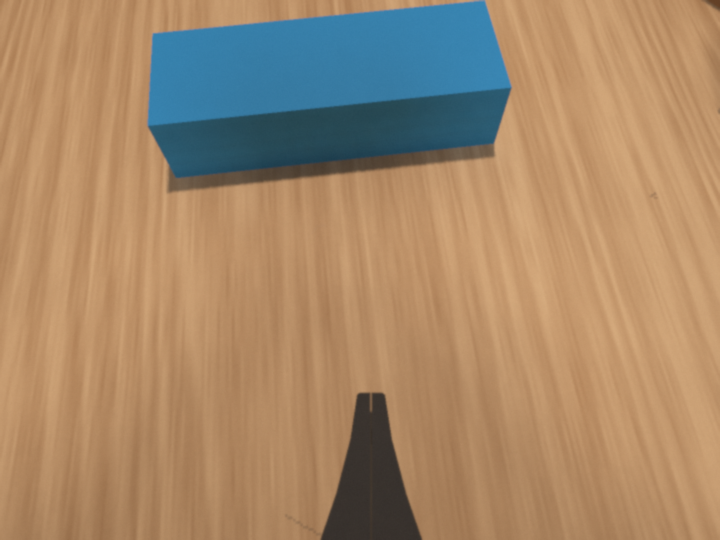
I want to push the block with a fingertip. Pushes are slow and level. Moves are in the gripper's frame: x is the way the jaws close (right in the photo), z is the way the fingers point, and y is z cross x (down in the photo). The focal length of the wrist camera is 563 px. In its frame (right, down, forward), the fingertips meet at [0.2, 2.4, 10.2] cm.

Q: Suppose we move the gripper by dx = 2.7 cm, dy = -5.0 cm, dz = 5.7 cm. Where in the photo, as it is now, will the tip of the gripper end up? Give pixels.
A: [484, 83]

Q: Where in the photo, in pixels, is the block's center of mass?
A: [328, 90]

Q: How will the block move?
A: It slides, and turns counterclockwise by about 15° (seen from above).
